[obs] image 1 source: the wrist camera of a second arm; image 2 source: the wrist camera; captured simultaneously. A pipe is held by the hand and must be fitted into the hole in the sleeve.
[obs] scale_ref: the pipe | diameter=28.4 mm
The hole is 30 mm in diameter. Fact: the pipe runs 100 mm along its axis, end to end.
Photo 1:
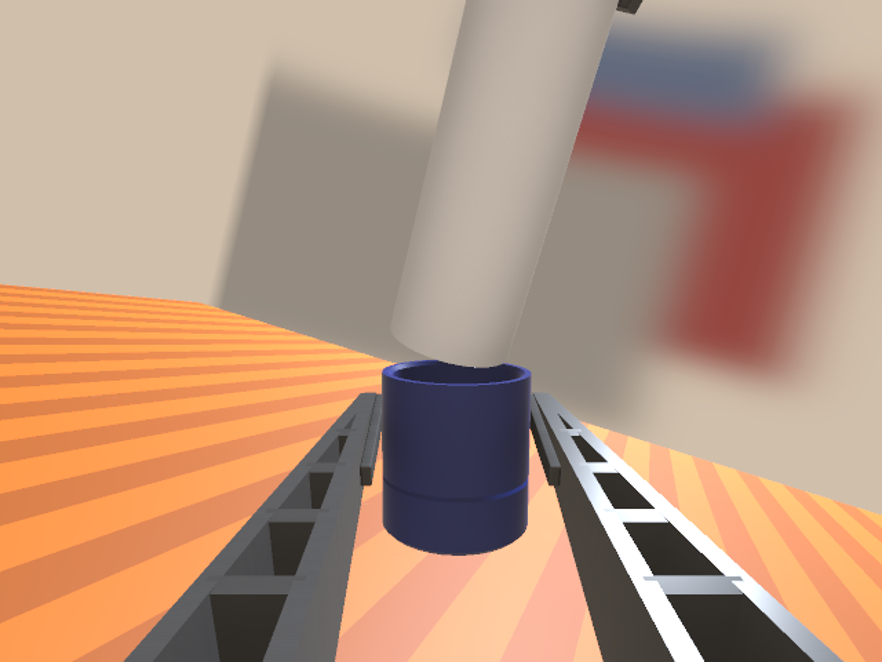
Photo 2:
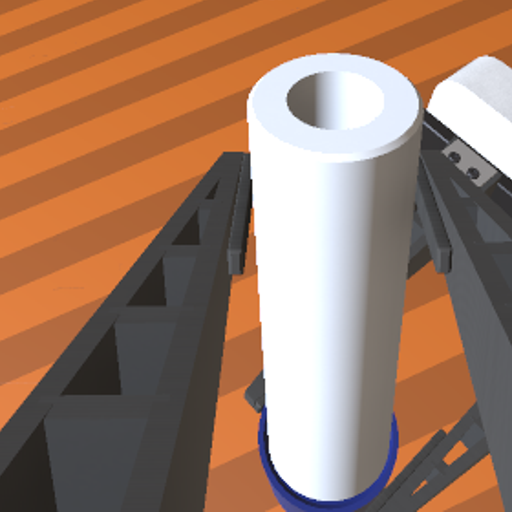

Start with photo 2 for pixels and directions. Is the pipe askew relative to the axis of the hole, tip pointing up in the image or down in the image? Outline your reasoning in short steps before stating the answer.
Tip at (328, 438)
50 mm back along its center line: (331, 301)
If it were straight, that would be at (329, 385)
The difference has a component of 87.2 px up in the image
At about 5.35 px/mm, that's 87.2 / 5.35 = 16.3 mm
Its tail end leans asin(16.3 / 50) = 19° that way, so its tip points down in the image
=> Down
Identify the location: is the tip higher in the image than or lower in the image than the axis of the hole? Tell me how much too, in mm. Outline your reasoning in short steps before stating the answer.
Tip at (328, 438), hole at (328, 434)
Gap along the axis ≈ 7.0 mm
Pushed straight in, it lands at (328, 444)
Its miss has a component of 9.9 px down in the image
Scale that way ≈ 4.49 px/mm
Offset = 9.9 / 4.49 = 2.2 mm
=> Lower, 2.2 mm
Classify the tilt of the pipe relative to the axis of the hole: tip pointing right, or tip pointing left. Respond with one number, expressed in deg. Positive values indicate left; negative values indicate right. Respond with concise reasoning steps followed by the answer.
Tip at (328, 438)
50 mm back along its center line: (331, 301)
If it were straight, that would be at (329, 385)
The difference has a component of 3.4 px right
At about 5.24 px/mm, that's 3.4 / 5.24 = 0.6 mm
Its tail end leans asin(0.6 / 50) = 1° that way, so its tip points left
=> 1
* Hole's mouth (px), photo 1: (456, 370)
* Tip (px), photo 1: (449, 340)
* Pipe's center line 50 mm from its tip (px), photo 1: (508, 120)
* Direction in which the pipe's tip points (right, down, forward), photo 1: [-0.24, 0.92, 0.32]
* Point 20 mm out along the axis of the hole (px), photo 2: (328, 416)
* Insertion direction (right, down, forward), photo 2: [0.02, 0.59, 0.80]
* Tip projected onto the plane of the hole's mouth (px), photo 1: (448, 369)
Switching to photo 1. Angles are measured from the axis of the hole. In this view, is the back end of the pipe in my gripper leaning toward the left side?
No
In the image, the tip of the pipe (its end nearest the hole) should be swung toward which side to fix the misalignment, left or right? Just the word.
right
